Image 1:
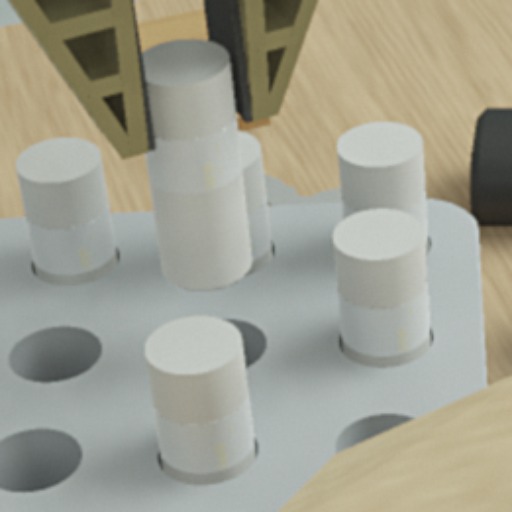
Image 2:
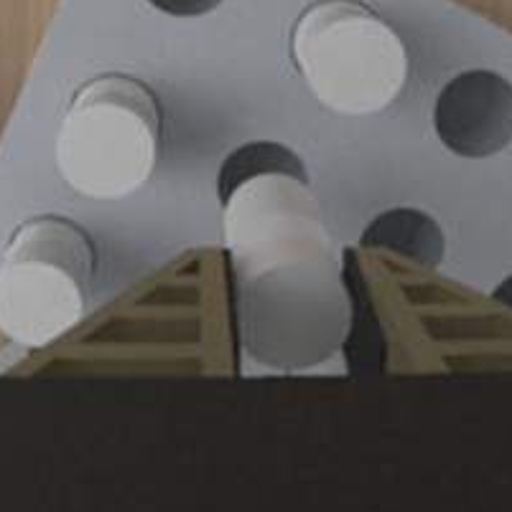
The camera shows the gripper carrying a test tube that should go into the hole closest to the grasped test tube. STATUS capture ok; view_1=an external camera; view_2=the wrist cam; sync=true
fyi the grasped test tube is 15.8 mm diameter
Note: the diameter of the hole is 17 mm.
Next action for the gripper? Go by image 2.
It's lined up and straight, so guide it straight in.
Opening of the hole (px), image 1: x=220, y=346
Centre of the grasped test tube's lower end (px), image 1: x=207, y=268
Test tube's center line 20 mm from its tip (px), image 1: x=195, y=170
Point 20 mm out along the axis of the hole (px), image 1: x=208, y=254
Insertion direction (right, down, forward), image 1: [0.06, 0.81, 0.59]
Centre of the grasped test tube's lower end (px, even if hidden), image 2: x=271, y=216
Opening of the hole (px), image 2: x=262, y=184
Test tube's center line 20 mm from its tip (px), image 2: x=281, y=260
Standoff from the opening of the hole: 17.0 mm
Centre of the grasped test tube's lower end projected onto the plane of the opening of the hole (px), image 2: x=265, y=185
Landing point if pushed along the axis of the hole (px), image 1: x=217, y=346
